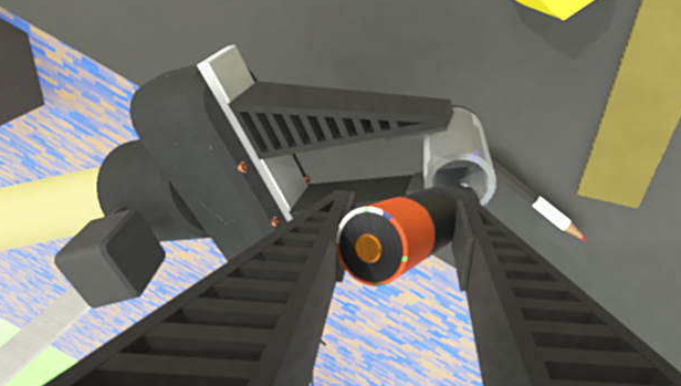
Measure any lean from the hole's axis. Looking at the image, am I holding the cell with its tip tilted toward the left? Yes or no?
No
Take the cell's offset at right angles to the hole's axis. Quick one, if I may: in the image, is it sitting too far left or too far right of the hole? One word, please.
left
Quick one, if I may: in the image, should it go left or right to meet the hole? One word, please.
right
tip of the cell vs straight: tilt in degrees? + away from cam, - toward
+29°
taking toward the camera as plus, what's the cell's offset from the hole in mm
-6.5 mm
